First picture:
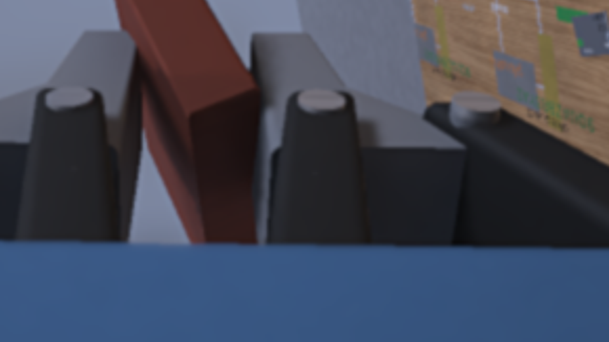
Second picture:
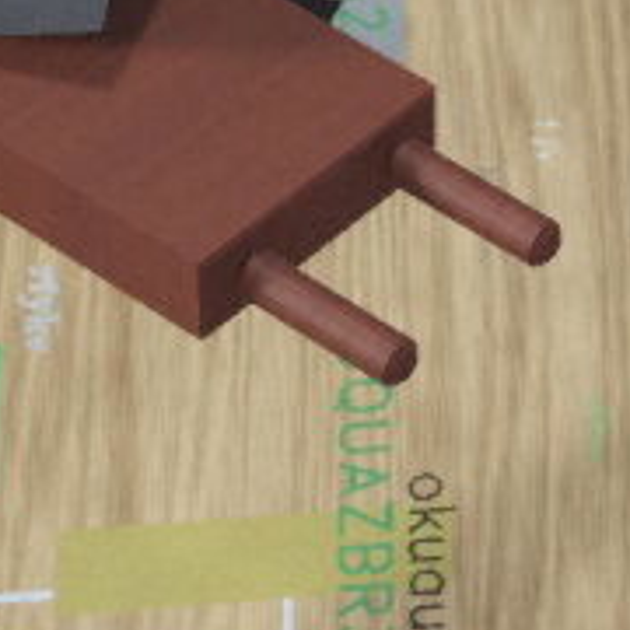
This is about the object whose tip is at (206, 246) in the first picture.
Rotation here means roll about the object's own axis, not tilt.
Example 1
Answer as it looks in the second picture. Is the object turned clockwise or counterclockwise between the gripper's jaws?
clockwise

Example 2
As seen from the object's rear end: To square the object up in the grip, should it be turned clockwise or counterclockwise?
clockwise

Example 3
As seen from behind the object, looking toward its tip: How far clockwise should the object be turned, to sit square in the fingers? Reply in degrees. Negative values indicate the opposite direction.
24

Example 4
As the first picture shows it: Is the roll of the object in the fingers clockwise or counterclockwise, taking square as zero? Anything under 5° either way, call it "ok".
counterclockwise
